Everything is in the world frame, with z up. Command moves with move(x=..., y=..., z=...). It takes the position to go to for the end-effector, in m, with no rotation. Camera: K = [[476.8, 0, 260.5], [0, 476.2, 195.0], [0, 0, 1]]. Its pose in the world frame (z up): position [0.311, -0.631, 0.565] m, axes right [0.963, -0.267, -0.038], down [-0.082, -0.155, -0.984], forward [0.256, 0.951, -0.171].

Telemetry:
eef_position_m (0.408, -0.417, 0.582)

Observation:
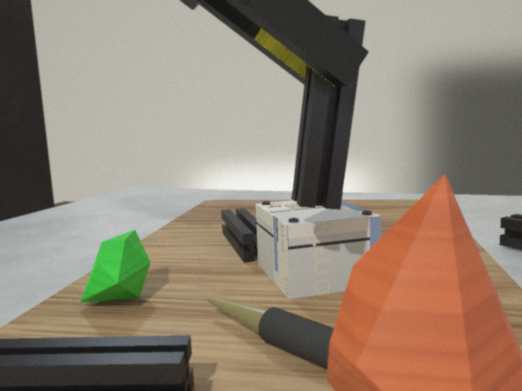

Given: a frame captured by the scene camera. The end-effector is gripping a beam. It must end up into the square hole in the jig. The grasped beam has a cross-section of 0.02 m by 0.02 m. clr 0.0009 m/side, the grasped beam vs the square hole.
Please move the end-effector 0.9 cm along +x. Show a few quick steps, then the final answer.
Now at (0.408, -0.417, 0.582)
Move by (0.009, 0.000, 0.000)
x: 0.408 + 0.009 = 0.417
y: -0.417 + 0.000 = -0.417
z: 0.582 + 0.000 = 0.582
So: move(x=0.417, y=-0.417, z=0.582)
